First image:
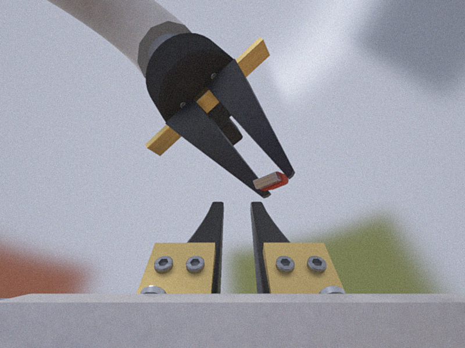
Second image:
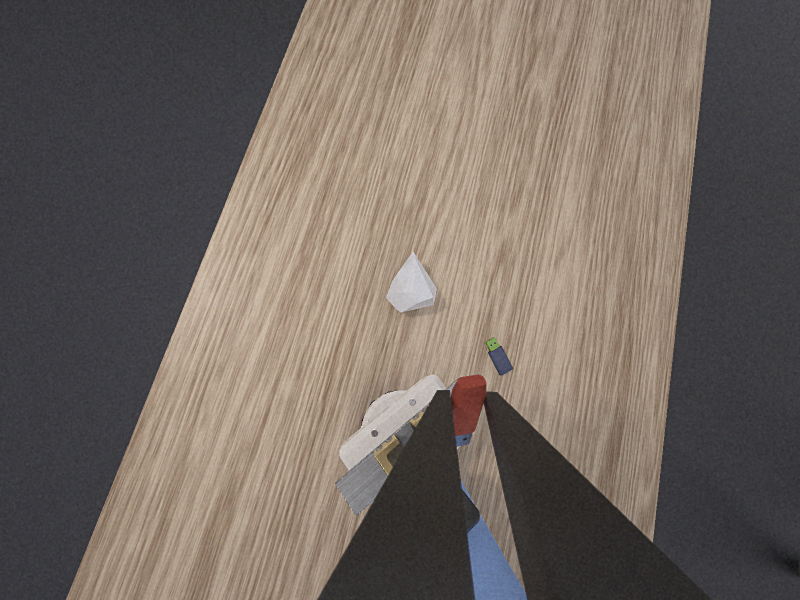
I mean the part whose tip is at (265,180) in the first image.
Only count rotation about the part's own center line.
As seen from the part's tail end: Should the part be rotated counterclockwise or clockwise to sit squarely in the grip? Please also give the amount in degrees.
18° clockwise

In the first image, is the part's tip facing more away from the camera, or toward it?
toward

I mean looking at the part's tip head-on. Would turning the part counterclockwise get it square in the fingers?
yes
